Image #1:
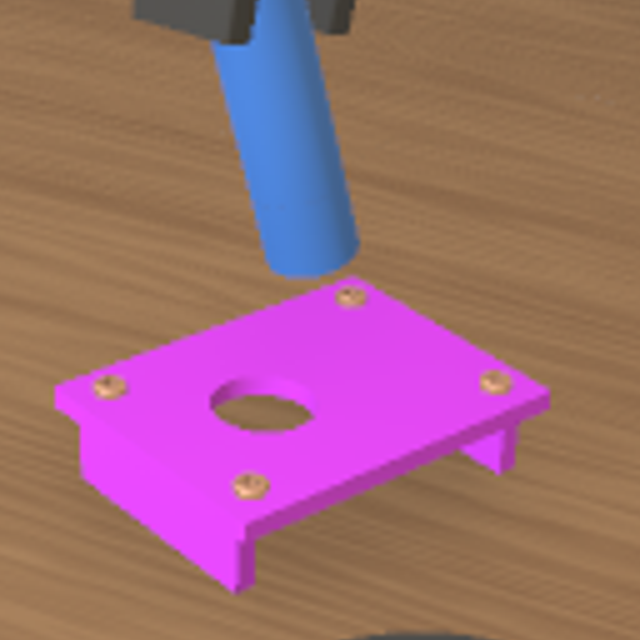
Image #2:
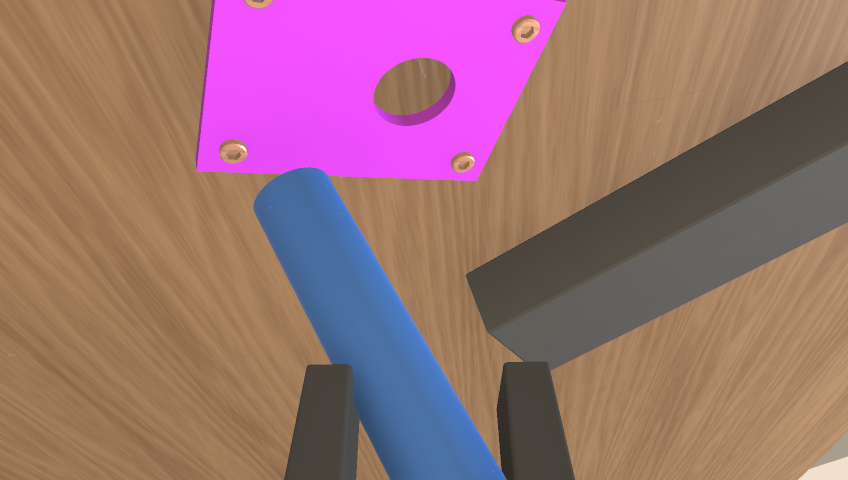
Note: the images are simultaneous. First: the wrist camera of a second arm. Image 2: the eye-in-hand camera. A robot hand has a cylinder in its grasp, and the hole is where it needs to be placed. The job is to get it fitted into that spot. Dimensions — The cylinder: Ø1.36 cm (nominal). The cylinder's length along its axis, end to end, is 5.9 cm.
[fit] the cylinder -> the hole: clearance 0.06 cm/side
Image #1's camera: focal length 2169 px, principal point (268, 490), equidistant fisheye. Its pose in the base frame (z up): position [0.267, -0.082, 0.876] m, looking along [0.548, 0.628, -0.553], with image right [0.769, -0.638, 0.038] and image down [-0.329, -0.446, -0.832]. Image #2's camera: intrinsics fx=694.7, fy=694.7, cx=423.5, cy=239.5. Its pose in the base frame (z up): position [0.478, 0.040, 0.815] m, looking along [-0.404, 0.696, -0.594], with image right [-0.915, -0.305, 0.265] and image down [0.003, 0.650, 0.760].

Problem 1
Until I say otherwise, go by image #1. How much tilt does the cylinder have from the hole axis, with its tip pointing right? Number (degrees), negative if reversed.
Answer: +13

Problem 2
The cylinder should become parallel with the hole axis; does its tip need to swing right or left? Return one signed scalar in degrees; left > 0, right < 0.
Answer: +13

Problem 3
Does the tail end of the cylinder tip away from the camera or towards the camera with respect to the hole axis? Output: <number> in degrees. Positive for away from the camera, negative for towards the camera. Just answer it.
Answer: -8

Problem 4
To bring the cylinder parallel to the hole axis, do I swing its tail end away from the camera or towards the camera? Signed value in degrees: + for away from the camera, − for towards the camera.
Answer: +8

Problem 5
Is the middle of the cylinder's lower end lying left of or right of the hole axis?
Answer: right

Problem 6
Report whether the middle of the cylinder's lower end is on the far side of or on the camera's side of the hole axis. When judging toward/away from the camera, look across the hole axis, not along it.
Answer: far side

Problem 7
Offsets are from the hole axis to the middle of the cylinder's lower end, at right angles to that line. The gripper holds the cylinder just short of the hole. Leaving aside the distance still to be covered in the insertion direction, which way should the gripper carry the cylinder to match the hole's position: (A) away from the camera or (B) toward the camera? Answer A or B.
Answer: B

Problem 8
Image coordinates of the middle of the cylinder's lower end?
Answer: (312, 249)

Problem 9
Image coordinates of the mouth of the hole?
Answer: (264, 403)

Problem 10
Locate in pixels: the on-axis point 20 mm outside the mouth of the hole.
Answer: (269, 273)

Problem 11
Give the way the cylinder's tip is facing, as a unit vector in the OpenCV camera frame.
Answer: [0.20, 0.74, 0.65]

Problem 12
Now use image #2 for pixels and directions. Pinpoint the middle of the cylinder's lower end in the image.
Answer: (292, 195)

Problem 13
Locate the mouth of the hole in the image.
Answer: (414, 93)

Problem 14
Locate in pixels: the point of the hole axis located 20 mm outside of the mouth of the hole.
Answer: (447, 174)

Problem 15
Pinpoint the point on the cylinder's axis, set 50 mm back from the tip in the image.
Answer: (441, 468)

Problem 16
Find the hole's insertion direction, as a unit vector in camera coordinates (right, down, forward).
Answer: [-0.26, -0.76, 0.59]

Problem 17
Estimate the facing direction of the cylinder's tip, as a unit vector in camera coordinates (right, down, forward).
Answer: [-0.48, -0.76, 0.43]

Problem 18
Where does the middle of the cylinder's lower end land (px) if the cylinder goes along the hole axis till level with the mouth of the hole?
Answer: (282, 150)

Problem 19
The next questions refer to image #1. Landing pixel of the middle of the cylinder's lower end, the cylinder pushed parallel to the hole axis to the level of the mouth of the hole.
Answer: (309, 318)

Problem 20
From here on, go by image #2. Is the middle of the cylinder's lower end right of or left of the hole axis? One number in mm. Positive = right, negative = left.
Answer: -24.8

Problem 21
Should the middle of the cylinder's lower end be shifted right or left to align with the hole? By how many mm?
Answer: right, 24.8 mm
